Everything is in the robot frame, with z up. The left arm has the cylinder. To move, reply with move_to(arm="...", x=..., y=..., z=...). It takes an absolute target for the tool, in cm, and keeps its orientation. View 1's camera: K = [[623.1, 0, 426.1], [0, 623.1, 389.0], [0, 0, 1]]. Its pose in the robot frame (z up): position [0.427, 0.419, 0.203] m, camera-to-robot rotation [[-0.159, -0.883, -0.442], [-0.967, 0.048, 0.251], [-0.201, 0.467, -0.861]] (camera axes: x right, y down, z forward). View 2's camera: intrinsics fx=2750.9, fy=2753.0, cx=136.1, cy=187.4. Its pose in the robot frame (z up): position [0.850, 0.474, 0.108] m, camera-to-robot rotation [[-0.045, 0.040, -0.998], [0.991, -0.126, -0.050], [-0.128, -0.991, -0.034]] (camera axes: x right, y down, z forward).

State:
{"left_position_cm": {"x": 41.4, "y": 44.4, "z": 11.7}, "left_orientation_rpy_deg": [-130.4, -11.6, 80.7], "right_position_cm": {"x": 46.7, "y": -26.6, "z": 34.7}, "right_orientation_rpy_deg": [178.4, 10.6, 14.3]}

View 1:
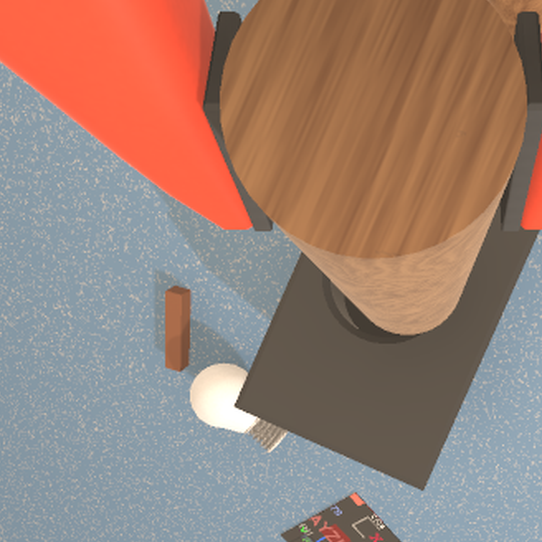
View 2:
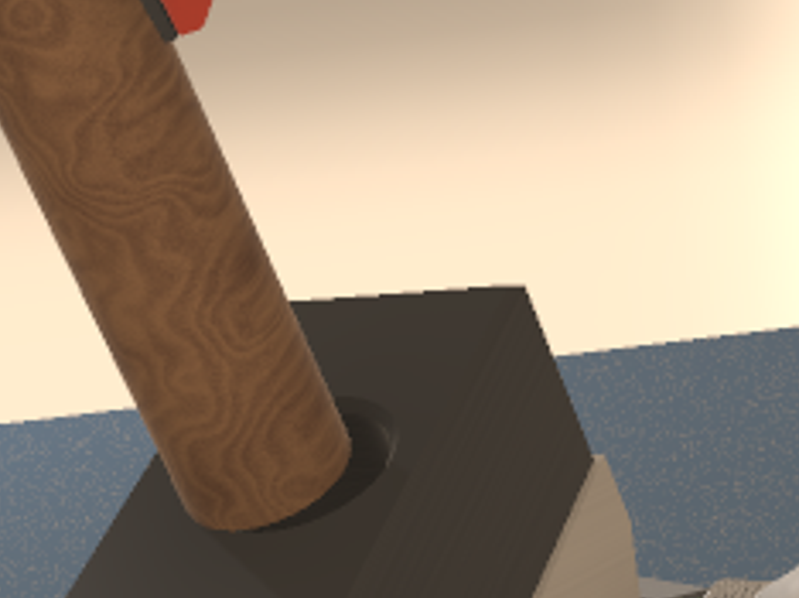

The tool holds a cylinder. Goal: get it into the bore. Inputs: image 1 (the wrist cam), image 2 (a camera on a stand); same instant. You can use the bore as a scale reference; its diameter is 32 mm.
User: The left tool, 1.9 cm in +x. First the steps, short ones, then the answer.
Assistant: Now at {"x": 41.4, "y": 44.4, "z": 11.7}
Move by {"x": 1.9, "y": 0.0, "z": 0.0}
x: 41.4 + 1.9 = 43.3
y: 44.4 + 0.0 = 44.4
z: 11.7 + 0.0 = 11.7
So: move_to(arm="left", x=43.3, y=44.4, z=11.7)
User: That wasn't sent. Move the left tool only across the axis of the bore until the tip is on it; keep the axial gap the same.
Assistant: move_to(arm="left", x=41.5, y=45.0, z=11.8)
